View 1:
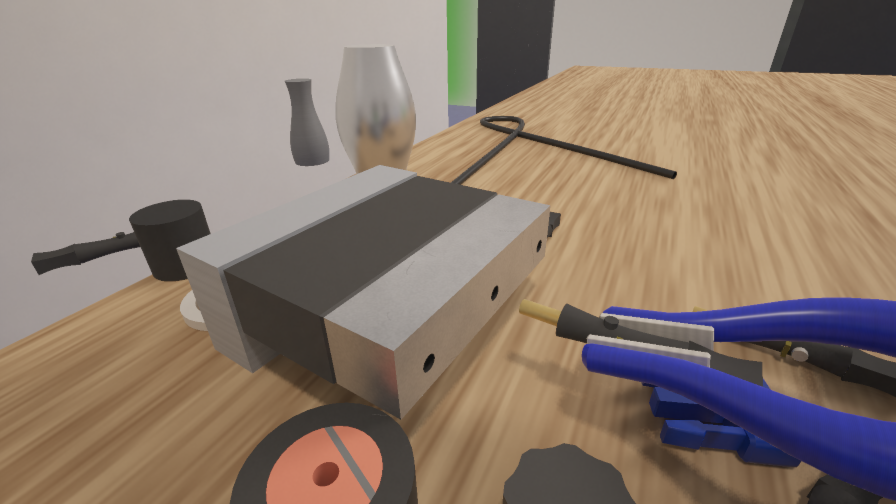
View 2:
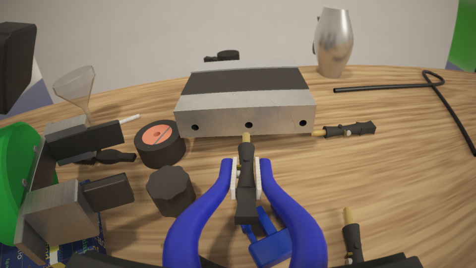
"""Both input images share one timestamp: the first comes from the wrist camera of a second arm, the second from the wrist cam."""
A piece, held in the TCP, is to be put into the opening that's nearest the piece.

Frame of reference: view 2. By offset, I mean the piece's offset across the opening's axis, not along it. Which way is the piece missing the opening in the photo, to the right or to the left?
It's missing it to the left.
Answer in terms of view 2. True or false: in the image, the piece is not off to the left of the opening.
False
